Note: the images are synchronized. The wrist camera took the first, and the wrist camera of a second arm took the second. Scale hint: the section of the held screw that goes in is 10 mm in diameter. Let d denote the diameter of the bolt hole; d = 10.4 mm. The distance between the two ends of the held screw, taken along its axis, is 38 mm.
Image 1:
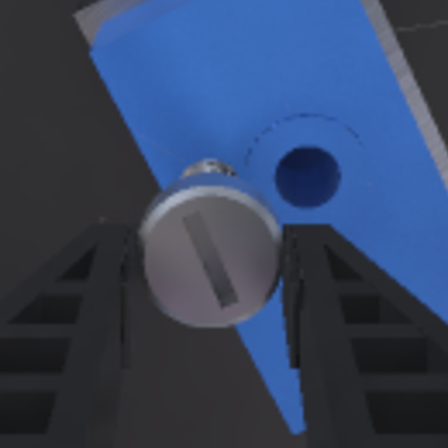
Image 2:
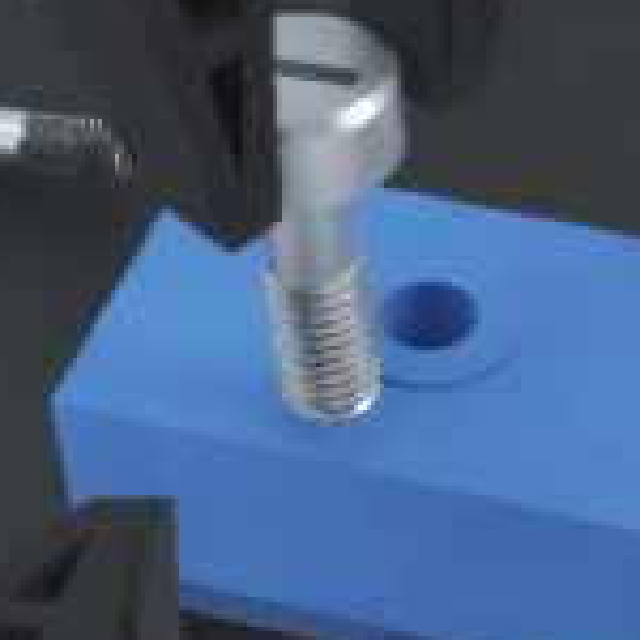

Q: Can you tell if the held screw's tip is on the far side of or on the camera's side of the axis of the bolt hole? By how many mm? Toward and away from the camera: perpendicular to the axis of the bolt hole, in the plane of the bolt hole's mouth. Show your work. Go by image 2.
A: Image 2: leading end at x=331, y=390, bolt hole at x=428, y=314
Image 1: leading end at x=209, y=189, bolt hole at x=307, y=177
Let g be the gap along the axis, d the offset away from image 2's camera, and s the offset to the right in image 2
s ≈ -10.0 mm
In image 2 it looks -7.3 mm out along the axis: 0.72 g + 0.69 d + 0.02 s = -7.3
In image 1 it looks -15.2 mm across the axis (right is positive): 0.85 d + 0.52 s = -15.2
Solving: g = 1.4 mm, d = -11.8 mm
Answer: 11.8 mm to the camera's side

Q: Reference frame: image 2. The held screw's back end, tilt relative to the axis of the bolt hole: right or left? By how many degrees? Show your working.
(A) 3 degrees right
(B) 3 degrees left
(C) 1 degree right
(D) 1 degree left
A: Leading end at x=331, y=390
30 mm back along its center line: x=299, y=143
If it were straight, that would be at x=317, y=153
The difference has a component of 17.3 px left
At about 11.21 px/mm, that's 17.3 / 11.21 = 1.5 mm
Its back end leans asin(1.5 / 30) = 3° that way, so its leading end points right
Answer: B

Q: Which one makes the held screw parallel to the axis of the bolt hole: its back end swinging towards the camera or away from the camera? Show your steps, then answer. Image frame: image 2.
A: If it were straight, the held screw would be seen about 45° from end-on
It's seen about 48° from end-on
Its back end leans 48 - 45 = 3° away from the camera, so its leading end points towards the camera
Answer: towards
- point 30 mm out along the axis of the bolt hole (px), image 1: x=324, y=244
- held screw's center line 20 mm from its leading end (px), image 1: x=210, y=222
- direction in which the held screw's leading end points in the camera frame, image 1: [0.00, -0.24, 0.97]
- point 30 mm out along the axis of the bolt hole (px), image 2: x=424, y=81
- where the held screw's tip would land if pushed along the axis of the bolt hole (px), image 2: x=332, y=399
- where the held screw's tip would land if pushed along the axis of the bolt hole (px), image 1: x=209, y=186
